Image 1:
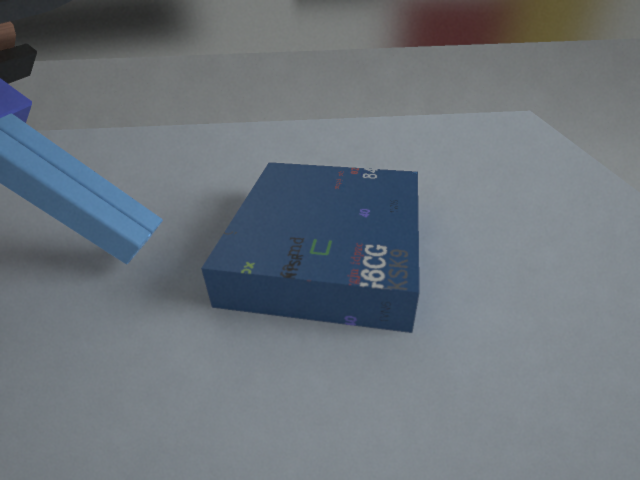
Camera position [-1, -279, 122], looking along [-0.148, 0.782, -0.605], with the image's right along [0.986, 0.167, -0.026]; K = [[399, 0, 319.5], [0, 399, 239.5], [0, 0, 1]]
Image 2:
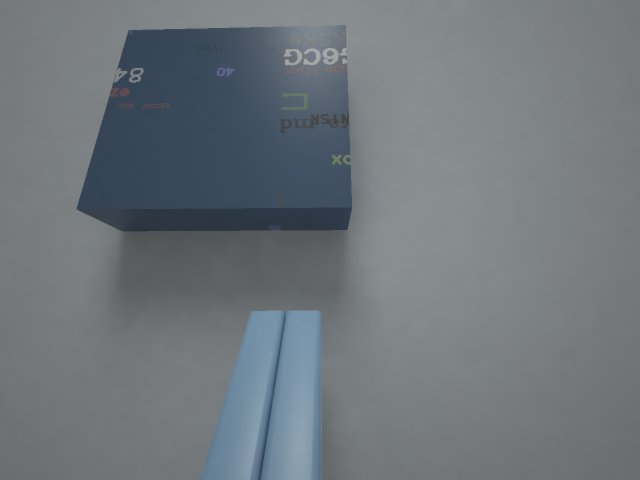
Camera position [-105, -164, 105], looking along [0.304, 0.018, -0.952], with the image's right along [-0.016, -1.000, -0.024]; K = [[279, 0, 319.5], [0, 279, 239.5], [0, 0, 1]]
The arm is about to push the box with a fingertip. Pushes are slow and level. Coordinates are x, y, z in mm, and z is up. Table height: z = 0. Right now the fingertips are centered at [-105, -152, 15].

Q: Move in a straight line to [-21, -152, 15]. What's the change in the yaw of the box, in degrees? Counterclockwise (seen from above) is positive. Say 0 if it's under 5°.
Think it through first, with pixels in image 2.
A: The push goes from [287, 328] to [292, 109].
In image 2, it goes mostly up.
The center of mass is at [234, 127]. Projected to the push's height, it's at [231, 120].
The push's line passes right of the center of mass.
Pushing up, right of the center of mass, turns it counterclockwise.
Answer: 26

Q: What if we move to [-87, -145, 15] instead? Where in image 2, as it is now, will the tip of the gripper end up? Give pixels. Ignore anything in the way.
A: [265, 273]

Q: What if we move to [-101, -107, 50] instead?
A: [31, 313]

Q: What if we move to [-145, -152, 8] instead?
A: [287, 476]

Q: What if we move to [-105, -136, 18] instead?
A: [231, 330]

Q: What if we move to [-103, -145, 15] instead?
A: [264, 322]
